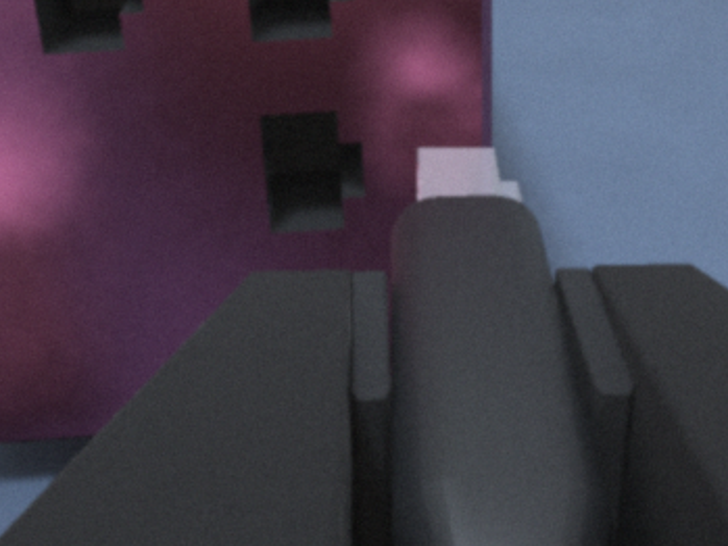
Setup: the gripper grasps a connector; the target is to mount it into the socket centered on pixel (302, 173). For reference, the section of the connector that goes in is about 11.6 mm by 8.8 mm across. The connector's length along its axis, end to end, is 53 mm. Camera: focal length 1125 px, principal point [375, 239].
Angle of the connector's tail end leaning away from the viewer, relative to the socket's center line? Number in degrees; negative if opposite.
1.5

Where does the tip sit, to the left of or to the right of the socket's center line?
right

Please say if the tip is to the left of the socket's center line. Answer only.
no

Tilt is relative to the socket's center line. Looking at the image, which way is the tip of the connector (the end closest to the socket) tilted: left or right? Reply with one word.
right

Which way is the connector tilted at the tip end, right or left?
Right

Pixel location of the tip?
[454, 205]

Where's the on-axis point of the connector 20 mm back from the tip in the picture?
[467, 326]

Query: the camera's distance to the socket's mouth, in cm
10.9 cm

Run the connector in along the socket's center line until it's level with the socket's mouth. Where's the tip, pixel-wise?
[443, 169]

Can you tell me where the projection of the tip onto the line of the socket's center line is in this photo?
[303, 210]

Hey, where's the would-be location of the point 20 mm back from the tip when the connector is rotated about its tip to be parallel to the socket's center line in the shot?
[487, 318]

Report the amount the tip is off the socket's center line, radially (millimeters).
13.6 mm
